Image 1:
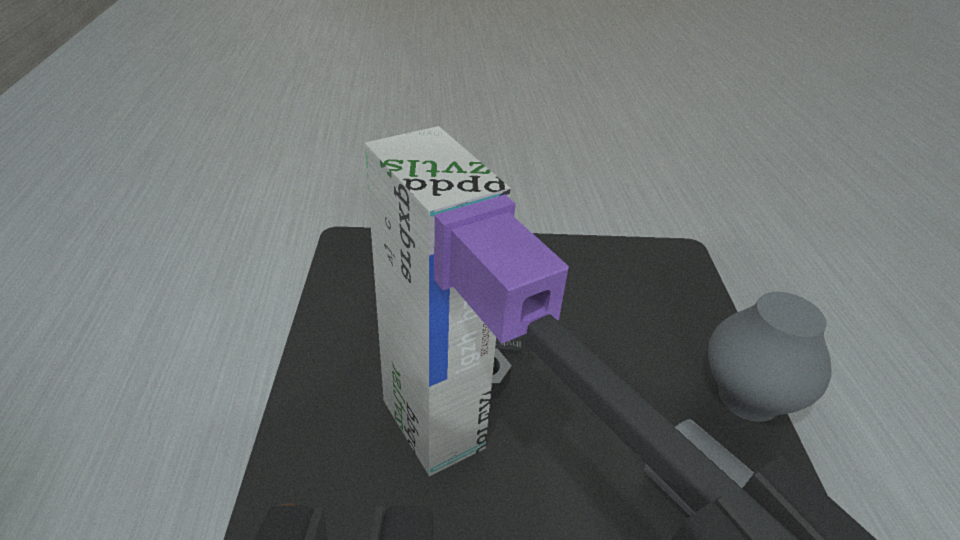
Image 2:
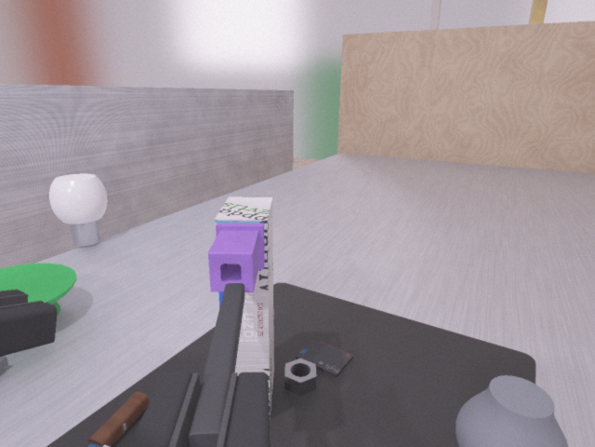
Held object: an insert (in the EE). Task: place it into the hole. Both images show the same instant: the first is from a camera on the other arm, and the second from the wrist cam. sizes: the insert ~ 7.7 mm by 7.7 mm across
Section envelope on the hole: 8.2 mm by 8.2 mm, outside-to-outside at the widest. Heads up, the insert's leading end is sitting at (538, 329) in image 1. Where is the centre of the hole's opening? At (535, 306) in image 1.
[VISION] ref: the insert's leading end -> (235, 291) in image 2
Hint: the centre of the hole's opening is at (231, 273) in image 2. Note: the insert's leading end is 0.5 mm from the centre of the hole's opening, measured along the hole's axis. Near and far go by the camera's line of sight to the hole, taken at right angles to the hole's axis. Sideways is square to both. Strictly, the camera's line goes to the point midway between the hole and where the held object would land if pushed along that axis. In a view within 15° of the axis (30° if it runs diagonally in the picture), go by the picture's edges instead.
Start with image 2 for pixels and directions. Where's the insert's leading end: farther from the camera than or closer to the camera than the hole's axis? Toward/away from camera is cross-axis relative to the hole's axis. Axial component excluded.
farther
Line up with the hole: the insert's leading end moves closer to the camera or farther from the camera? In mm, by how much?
closer, 6.9 mm
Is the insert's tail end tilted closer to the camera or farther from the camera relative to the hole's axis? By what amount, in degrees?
closer, 1 deg
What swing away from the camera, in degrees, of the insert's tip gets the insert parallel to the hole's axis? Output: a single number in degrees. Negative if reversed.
-1
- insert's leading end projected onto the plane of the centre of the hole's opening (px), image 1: (536, 327)
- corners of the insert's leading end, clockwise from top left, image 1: (527, 323), (551, 311), (548, 334), (524, 346)
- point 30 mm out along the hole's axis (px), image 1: (620, 393)
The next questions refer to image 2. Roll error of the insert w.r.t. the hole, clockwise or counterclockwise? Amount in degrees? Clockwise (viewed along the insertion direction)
counterclockwise, 1 deg
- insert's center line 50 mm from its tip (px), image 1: (699, 482)
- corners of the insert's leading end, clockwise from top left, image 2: (224, 283), (244, 282), (245, 299), (226, 300)
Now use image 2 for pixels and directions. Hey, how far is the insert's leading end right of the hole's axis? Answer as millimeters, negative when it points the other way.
3.8
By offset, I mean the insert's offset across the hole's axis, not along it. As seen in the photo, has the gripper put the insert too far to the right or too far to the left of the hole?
It has put it too far to the right.
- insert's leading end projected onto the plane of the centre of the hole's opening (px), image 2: (235, 290)
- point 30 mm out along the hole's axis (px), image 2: (215, 314)
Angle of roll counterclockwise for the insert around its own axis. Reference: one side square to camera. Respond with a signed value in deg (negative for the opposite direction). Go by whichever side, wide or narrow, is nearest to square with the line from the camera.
12
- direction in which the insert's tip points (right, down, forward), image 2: [-0.06, -0.32, 0.95]
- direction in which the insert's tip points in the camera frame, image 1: [-0.57, -0.54, 0.62]
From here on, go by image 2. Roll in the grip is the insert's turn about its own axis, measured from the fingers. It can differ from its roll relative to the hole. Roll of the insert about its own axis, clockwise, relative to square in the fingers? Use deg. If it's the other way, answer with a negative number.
0
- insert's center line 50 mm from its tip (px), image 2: (218, 379)
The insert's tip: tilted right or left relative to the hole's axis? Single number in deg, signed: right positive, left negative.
-3
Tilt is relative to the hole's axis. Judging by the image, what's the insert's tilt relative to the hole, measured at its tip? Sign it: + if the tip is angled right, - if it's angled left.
-3°
